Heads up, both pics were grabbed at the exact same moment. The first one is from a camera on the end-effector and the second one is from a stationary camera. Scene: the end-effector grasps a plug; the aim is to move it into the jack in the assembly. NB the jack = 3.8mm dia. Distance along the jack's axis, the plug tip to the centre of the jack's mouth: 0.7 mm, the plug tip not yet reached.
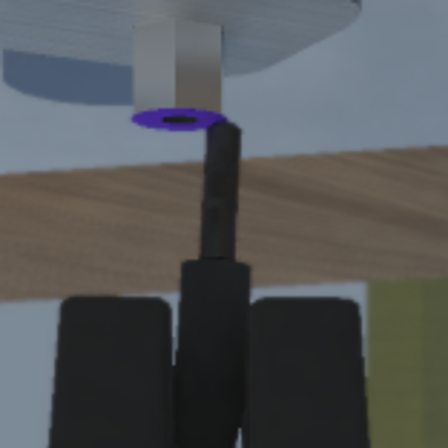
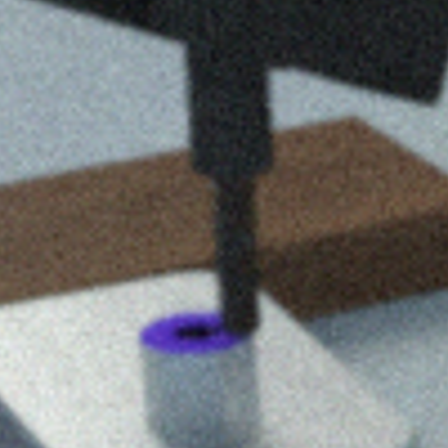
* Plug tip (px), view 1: (224, 125)
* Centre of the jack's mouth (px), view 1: (179, 119)
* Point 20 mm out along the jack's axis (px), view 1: (178, 323)
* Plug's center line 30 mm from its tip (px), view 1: (207, 433)
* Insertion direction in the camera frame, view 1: [0.01, -1.00, 0.06]
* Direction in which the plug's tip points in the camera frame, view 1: [0.05, -0.99, 0.15]
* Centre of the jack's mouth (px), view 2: (196, 332)
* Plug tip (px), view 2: (240, 333)
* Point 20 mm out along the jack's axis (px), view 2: (177, 102)
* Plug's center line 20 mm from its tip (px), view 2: (228, 95)
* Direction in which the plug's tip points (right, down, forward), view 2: [-0.01, 0.95, 0.33]
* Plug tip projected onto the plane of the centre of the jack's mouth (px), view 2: (241, 341)
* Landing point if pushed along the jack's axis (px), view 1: (224, 118)
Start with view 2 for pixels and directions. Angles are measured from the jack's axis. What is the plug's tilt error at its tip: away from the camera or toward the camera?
The tip is off by 6° toward the camera.
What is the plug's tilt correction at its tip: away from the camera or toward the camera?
The tip needs 6° away from the camera.
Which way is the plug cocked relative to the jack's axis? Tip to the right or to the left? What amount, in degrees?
Left, 2 deg
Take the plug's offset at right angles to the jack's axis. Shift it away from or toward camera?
Away
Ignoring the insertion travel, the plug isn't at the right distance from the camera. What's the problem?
It's too close to the camera.
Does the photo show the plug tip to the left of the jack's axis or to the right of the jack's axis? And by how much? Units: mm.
Right, 3.6 mm
